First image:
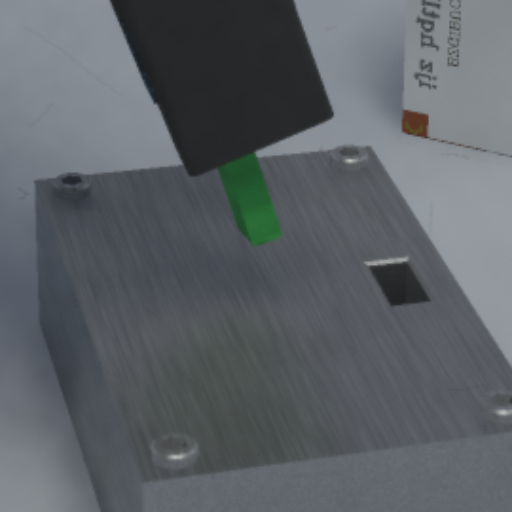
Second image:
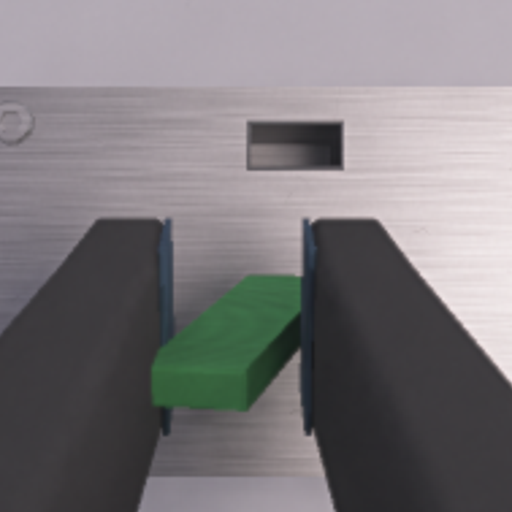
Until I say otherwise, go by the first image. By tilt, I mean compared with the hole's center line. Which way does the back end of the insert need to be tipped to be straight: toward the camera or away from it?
The back end needs to be tipped toward the camera.

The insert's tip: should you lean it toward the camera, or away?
away

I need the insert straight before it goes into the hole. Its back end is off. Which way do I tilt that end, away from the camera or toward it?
Toward the camera.

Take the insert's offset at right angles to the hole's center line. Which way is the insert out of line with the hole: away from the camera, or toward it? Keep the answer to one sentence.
It is out of line toward the camera.

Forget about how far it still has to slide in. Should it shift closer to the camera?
No

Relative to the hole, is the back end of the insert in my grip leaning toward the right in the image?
No

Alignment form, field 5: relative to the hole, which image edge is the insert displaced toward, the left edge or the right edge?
Left edge

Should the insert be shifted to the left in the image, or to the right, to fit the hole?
It should be shifted to the right.

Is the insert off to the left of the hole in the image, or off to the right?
It's off to the left.
